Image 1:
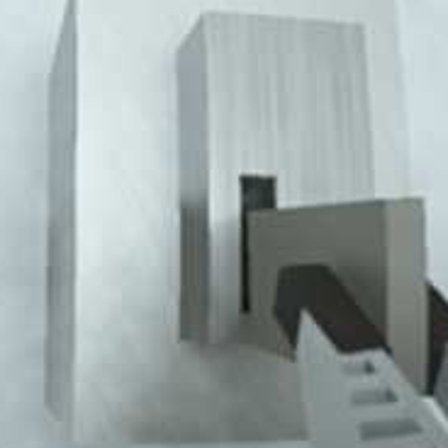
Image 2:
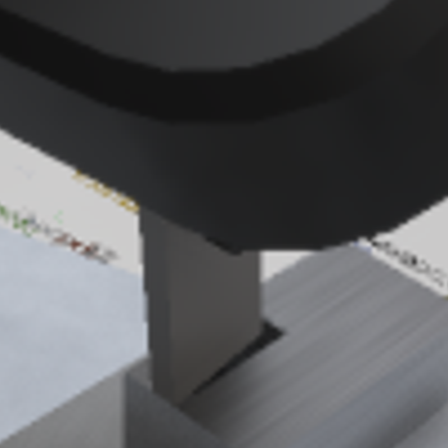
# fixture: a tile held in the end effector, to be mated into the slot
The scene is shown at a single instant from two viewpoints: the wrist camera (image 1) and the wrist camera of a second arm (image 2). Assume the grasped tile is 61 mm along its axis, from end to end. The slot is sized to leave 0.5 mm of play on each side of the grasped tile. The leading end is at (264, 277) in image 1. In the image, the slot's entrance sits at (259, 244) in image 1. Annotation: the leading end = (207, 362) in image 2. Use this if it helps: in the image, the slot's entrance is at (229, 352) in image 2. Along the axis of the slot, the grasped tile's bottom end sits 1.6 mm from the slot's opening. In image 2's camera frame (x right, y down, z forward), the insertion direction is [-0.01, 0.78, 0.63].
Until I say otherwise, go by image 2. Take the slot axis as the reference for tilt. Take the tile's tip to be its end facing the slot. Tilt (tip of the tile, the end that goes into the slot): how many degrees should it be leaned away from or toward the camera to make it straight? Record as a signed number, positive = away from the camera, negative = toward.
-5°

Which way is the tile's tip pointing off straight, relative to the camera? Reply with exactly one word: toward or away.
away

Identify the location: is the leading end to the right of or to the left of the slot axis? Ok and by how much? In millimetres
4.2 mm left

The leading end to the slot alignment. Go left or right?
Right

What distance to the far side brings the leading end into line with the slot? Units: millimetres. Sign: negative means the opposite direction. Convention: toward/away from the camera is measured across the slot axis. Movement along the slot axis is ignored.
5.4

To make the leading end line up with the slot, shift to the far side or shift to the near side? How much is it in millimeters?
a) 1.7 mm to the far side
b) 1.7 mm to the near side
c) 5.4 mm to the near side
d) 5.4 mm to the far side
d

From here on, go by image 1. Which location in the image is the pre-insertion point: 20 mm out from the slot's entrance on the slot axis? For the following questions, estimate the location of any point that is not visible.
(293, 234)

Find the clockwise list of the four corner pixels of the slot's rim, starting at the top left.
(241, 176), (274, 178), (276, 313), (242, 313)

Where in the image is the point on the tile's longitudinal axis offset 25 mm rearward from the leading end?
(309, 284)

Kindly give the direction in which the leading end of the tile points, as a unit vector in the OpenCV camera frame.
[-0.02, 0.00, 1.00]

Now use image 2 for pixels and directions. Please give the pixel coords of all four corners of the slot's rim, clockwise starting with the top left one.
(168, 374), (261, 316), (286, 332), (194, 392)

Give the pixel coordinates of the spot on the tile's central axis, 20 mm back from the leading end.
(205, 291)

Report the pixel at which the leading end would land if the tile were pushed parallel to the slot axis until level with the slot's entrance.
(207, 368)

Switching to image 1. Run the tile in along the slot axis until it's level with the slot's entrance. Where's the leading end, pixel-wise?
(261, 278)
